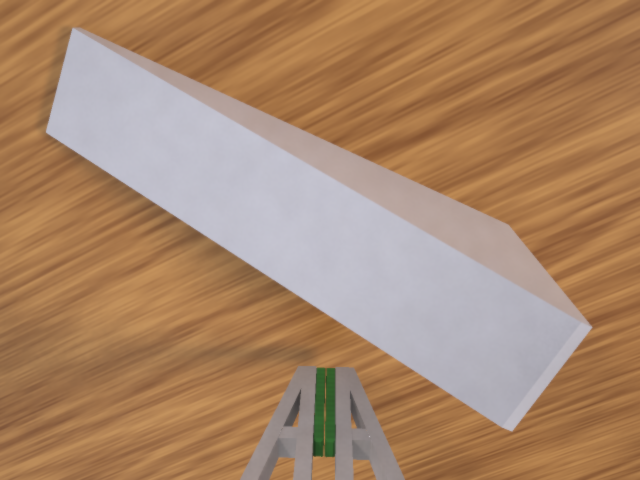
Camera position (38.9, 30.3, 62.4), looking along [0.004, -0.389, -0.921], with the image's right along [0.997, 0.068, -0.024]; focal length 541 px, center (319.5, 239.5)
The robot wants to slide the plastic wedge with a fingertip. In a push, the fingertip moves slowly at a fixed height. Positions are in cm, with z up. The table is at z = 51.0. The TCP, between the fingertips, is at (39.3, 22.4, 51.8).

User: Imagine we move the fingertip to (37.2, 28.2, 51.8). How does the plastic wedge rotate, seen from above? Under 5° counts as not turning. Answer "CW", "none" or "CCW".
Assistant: CW

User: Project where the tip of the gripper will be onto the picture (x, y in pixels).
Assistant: (239, 120)

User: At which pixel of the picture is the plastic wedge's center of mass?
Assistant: (346, 228)
